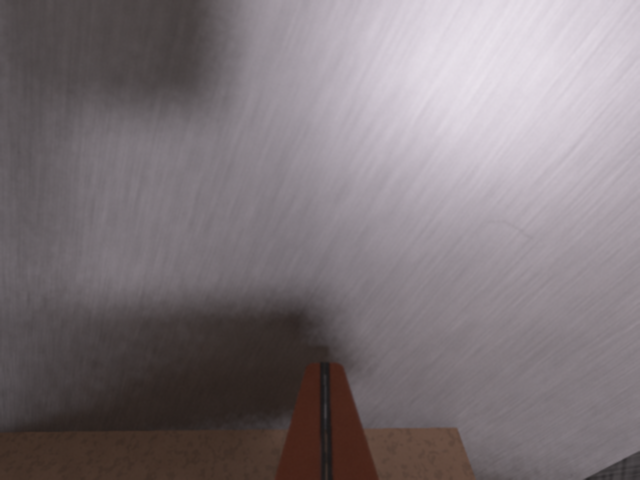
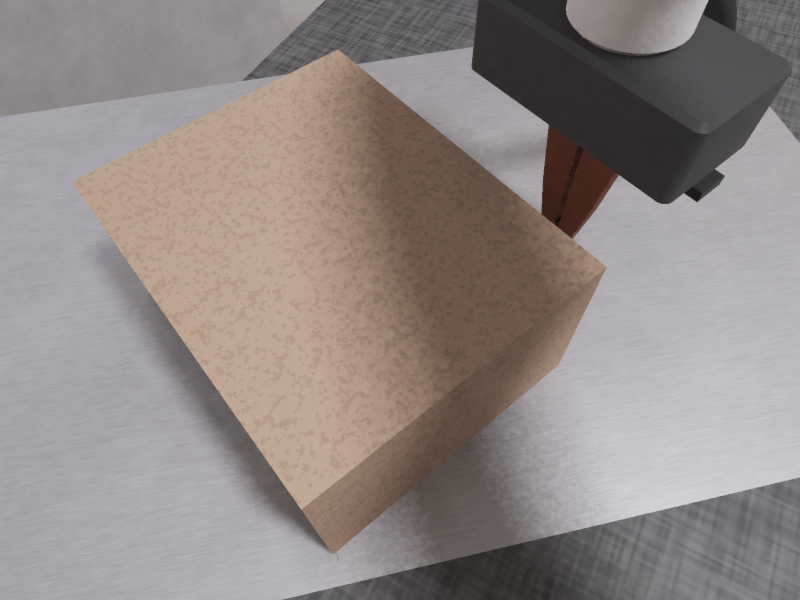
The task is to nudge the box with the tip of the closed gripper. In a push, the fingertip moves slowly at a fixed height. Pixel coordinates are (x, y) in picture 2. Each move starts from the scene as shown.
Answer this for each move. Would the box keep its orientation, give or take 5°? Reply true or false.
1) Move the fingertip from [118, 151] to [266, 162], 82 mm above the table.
false
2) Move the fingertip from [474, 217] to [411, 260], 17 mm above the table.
true
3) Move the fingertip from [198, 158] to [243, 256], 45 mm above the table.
false
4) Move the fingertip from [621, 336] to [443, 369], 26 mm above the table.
false
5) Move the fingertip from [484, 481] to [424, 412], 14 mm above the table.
true
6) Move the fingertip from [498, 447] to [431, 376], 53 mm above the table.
true
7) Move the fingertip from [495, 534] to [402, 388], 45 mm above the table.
true
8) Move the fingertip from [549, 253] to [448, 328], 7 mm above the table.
false
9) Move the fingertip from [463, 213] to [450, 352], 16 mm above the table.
false
